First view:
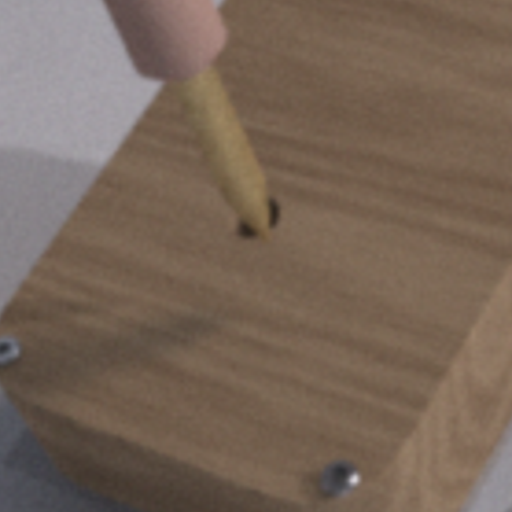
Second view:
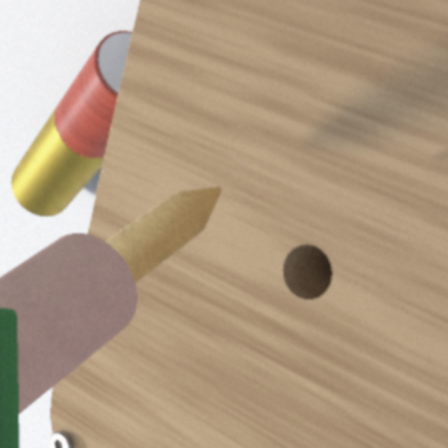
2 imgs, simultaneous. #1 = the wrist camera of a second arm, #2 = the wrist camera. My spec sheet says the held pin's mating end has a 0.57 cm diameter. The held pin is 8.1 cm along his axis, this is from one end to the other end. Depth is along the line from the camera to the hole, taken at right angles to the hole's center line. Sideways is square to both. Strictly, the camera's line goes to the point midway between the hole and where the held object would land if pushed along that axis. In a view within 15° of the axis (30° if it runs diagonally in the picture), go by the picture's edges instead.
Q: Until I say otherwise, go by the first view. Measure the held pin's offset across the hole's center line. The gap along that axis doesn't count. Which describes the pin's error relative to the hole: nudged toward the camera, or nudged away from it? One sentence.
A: It's nudged toward the camera.

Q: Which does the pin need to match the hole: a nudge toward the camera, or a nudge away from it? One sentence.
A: It needs a nudge away from the camera.

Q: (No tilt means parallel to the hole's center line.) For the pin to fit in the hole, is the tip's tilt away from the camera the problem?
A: No

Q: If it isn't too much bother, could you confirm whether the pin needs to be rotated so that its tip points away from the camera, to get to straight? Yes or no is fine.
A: Yes

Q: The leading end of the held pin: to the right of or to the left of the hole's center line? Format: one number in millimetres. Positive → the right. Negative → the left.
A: 0.1
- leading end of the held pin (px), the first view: (267, 241)
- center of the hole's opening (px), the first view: (254, 216)
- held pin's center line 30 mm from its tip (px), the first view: (181, 51)
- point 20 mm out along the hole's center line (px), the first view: (209, 122)
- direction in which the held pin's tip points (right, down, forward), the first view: [0.34, 0.77, 0.54]
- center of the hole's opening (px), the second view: (307, 272)
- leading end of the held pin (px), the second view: (218, 189)
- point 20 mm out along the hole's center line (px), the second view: (217, 297)
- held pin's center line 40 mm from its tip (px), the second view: (36, 324)
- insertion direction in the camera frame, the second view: [0.70, -0.25, 0.67]
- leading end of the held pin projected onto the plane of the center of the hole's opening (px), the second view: (260, 182)
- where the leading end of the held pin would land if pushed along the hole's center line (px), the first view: (288, 284)

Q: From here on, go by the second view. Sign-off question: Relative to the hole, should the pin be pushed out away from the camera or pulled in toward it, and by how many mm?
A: In toward the camera, 4.3 mm

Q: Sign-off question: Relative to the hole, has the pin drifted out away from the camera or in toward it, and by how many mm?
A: Out away from the camera, 4.3 mm

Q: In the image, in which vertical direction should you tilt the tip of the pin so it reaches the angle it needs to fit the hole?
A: Down

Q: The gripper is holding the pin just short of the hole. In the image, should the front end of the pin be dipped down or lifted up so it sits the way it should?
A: down
